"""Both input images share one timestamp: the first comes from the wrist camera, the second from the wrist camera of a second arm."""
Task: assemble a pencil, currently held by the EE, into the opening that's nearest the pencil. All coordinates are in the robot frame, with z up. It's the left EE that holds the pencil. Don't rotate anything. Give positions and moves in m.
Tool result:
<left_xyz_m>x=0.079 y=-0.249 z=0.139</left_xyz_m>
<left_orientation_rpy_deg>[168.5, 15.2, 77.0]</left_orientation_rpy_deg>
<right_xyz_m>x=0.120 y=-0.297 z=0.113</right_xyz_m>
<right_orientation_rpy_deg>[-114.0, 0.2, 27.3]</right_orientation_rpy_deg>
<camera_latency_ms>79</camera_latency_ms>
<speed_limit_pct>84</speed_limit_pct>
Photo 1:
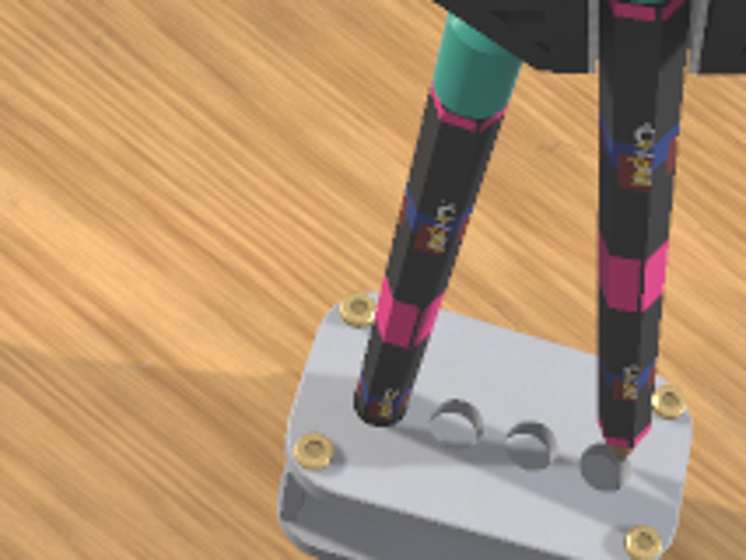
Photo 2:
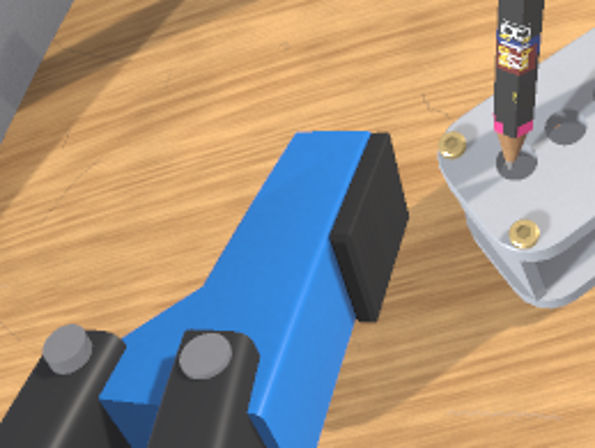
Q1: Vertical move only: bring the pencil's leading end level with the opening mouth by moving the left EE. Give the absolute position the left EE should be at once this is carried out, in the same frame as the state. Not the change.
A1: x=0.079 y=-0.249 z=0.137
